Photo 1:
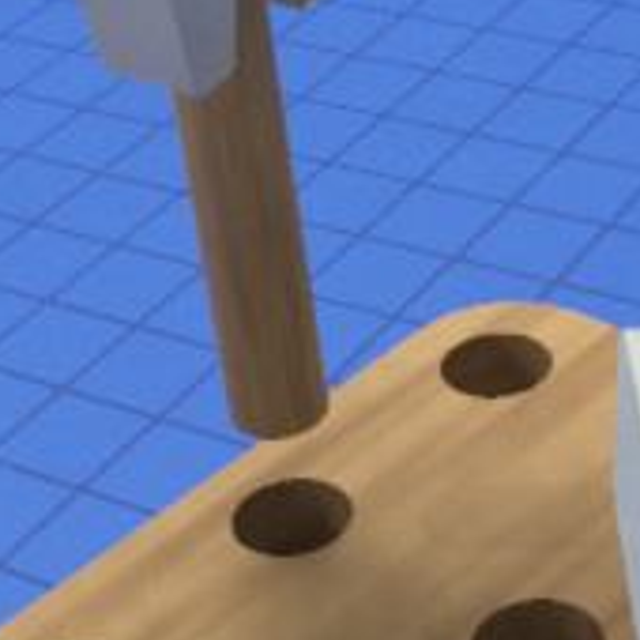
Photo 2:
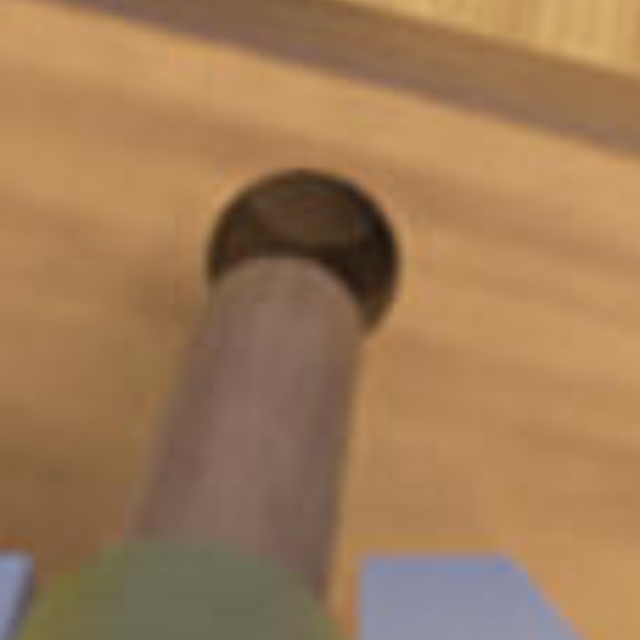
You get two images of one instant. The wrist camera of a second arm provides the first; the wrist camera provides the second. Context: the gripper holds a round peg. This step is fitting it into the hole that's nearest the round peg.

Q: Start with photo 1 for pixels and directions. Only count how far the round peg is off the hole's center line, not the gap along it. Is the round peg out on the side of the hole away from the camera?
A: No
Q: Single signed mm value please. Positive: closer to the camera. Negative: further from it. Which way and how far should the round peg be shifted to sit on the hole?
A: -1.0
